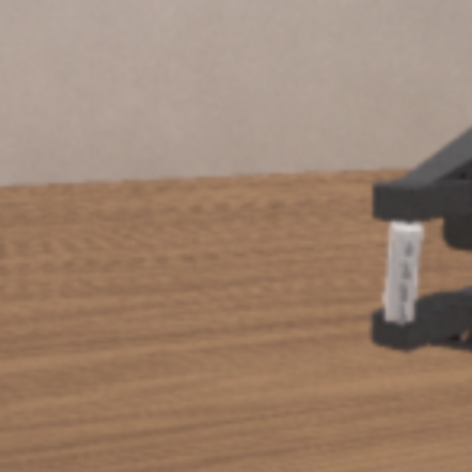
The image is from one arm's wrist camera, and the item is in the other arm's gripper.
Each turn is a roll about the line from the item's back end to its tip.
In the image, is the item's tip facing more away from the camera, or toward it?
Toward

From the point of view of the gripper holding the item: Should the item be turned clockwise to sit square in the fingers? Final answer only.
Yes

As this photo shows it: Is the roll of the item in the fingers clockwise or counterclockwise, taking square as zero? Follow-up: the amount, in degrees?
Clockwise, 5°
